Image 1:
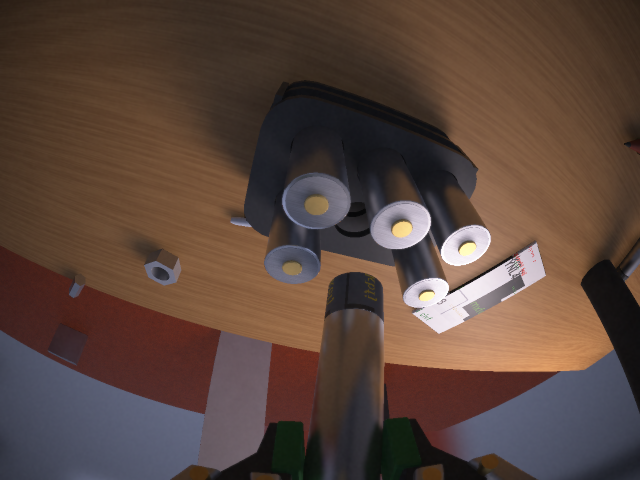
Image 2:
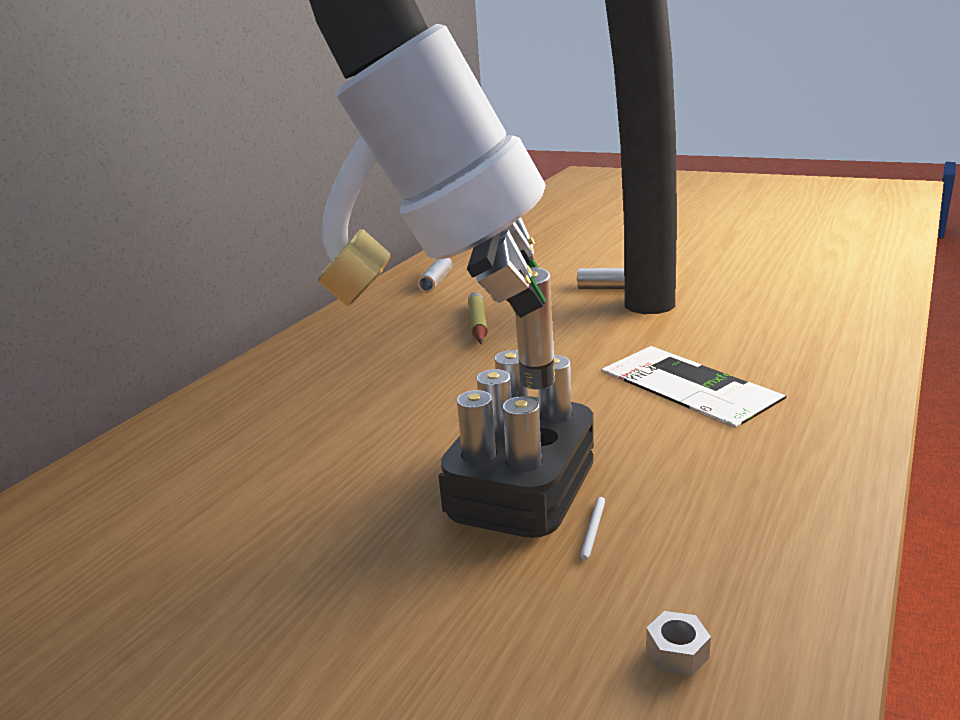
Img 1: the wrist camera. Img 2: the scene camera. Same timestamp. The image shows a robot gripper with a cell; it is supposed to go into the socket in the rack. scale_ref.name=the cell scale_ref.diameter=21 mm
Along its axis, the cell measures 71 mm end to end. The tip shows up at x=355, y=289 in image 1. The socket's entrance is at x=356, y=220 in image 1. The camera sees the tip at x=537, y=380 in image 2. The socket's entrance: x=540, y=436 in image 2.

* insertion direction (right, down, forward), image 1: [0.00, -0.68, 0.73]
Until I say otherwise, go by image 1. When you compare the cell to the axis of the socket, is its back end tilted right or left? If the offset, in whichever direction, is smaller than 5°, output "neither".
left
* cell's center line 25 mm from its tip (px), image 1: x=352, y=347
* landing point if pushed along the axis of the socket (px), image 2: x=540, y=440
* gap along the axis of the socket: 42.2 mm
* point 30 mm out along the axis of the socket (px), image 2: x=538, y=394
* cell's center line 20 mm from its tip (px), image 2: x=535, y=351
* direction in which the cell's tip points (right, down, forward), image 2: [0.09, 0.84, 0.53]
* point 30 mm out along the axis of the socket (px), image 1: x=363, y=266
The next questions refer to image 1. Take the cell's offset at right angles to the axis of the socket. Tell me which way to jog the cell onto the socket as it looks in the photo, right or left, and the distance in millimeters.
Right, 4.1 millimeters
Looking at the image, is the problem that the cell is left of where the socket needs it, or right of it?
It's left of it.
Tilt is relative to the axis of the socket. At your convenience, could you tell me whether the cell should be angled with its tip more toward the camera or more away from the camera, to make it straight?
Toward
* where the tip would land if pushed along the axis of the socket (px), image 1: x=348, y=220
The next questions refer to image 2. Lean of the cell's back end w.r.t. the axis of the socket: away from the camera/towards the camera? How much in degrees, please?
7° towards
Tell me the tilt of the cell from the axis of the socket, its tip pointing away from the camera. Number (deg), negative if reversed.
7
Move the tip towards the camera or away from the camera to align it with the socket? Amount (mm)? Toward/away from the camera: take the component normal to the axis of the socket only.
4.1 mm away
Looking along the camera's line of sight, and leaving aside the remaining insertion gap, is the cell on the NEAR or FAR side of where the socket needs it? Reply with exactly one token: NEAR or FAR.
NEAR
